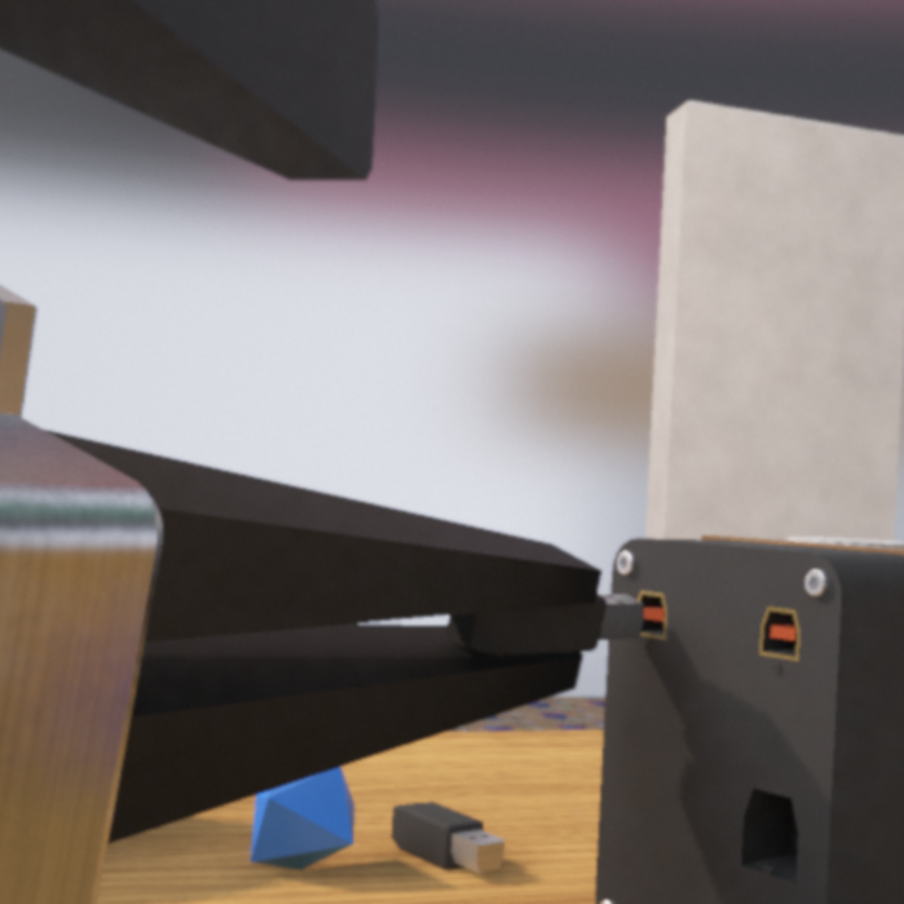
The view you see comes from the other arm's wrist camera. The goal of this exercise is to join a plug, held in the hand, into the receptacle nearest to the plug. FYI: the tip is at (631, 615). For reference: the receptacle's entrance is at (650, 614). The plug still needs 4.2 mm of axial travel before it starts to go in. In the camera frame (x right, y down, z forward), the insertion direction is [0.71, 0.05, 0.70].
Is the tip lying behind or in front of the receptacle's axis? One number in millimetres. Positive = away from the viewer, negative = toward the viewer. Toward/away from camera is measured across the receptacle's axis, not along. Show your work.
Tip at (631, 615), receptacle at (650, 614)
Gap along the axis ≈ 4.2 mm
Pushed straight in, it lands at (647, 614)
Its miss has a component of 3.8 px away from the viewer
Scale that way ≈ 3.16 px/mm
Offset = 3.8 / 3.16 = 1.2 mm
Final answer: 1.2
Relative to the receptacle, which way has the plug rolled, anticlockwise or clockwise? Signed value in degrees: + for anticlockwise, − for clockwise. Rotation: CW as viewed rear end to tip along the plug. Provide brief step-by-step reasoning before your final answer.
Across its tip, its midline runs from (628, 631) to (635, 598)
Matched to the receptacle, that would run from (631, 632) to (632, 597)
So it's rolled about 15° clockwise
Final answer: -15
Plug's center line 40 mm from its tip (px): (471, 620)
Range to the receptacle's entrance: 28.7 cm
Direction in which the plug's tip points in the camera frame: [0.71, 0.05, 0.70]
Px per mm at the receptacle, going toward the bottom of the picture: 4.8
